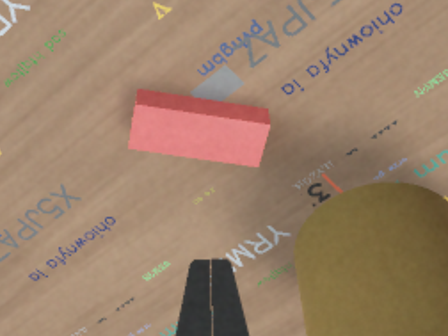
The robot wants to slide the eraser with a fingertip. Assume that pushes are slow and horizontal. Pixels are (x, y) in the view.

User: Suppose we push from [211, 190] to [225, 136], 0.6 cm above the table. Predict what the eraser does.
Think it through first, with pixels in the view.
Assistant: In the view, it goes mostly up.
The center of mass is at [198, 128].
The push's line passes right of the center of mass.
Pushing up, right of the center of mass, turns it counterclockwise.
Answer: It slides, and turns counterclockwise by about 20° (seen from above).
